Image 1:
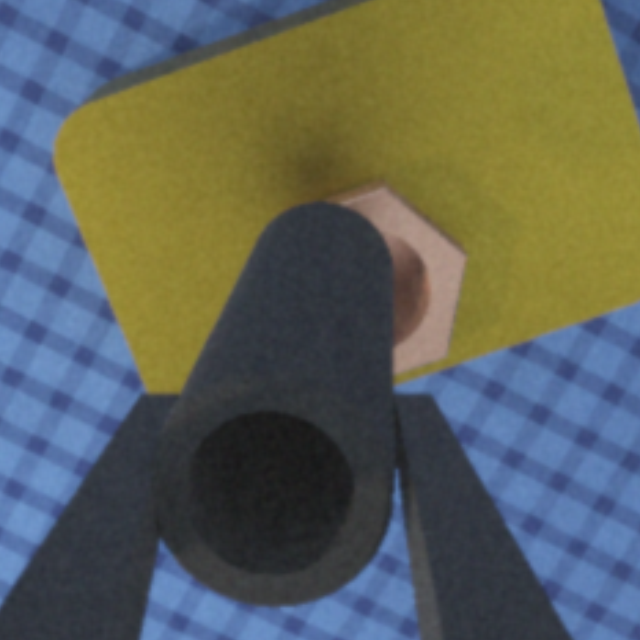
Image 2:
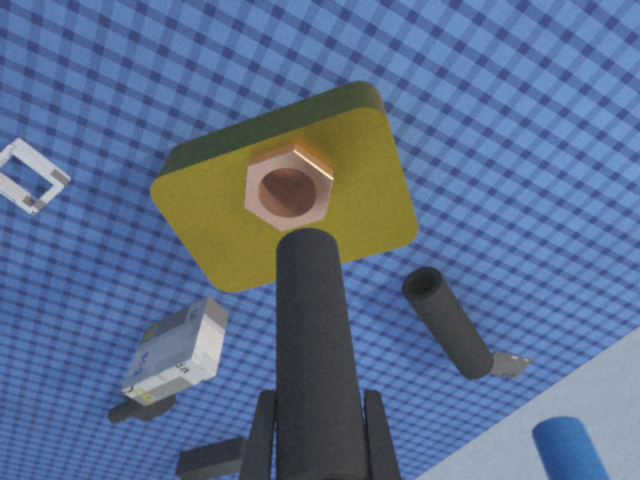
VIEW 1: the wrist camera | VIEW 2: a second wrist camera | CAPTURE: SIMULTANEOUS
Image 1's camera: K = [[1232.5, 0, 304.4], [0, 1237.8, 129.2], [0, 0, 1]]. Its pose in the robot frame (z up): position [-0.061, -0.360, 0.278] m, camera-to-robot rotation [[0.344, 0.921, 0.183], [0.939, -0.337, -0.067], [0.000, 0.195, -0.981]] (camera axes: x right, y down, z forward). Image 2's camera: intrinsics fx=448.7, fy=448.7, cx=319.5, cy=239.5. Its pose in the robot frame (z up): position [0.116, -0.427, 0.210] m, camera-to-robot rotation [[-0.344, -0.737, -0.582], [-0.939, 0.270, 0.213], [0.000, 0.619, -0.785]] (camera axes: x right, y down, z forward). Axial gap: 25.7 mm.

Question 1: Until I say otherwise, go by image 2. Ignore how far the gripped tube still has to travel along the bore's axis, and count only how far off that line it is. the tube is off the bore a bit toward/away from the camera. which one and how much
away, 11 mm

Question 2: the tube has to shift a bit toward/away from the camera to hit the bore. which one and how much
toward, 11 mm

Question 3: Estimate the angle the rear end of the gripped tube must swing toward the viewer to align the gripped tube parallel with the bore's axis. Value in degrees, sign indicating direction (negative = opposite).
+3

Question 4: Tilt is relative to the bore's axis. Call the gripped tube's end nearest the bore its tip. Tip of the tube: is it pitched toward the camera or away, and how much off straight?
Toward, 3°

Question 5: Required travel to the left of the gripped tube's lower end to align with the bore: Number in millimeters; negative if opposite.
+10
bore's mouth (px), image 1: (365, 291)
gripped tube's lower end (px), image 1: (321, 273)
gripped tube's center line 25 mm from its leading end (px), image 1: (312, 312)
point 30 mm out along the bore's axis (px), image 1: (373, 346)
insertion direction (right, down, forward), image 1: [0.00, -0.19, 0.98]
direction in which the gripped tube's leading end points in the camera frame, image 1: [0.07, -0.13, 0.99]
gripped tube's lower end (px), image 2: (307, 251)
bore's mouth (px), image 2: (287, 193)
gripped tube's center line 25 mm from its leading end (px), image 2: (310, 296)
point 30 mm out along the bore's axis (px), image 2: (283, 234)
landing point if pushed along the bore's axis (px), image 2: (308, 216)
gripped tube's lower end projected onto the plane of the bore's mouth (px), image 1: (319, 233)
